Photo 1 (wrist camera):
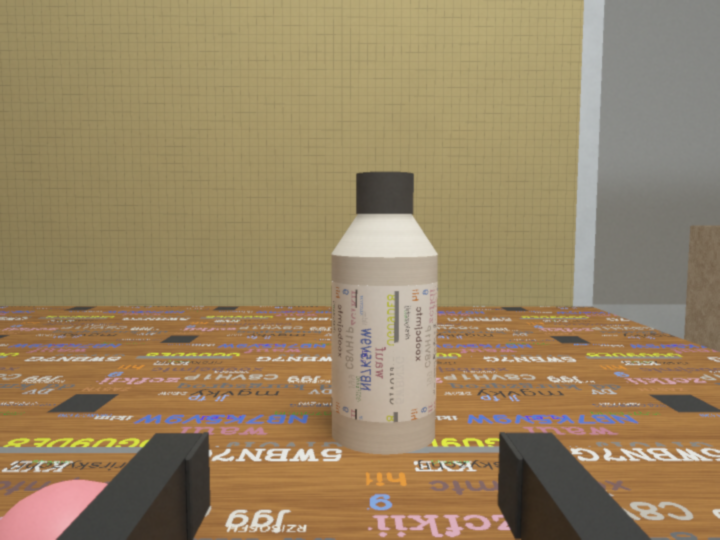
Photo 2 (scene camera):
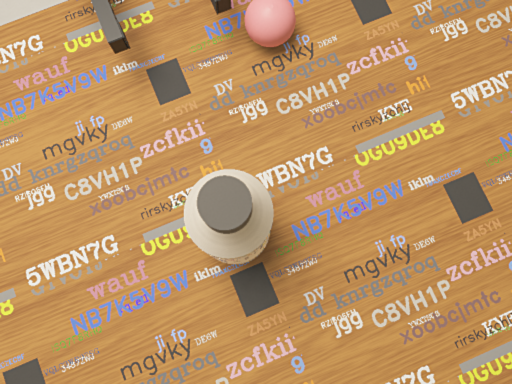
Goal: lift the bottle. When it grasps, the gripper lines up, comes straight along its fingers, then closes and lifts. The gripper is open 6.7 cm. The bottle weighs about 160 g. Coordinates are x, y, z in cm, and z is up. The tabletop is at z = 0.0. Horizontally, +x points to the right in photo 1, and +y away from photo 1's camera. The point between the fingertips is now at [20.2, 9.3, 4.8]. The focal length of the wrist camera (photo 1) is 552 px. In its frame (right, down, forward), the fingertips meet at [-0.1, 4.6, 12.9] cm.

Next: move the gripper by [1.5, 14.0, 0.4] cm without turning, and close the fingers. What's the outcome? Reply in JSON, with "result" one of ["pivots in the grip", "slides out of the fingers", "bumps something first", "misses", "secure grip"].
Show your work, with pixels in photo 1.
Open fingertips: [319, 331] and [457, 331]
Their height above the table: 5.3 cm
Way in: clear.
The fingers overlap it by 2.1 cm from their tips.
Width at the pads: 4.9 cm
Once gripped, the pads press on it about 15° from head-on.
Weight: about 160 g
Center of mass: [383, 325]
The pads can hold that.
Answer: {"result": "secure grip"}

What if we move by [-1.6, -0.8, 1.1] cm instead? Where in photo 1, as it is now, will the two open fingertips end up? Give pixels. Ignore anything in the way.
[126, 437] and [436, 436]

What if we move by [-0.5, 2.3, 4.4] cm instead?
[209, 271] and [460, 271]

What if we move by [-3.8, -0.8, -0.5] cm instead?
[27, 507] and [334, 506]
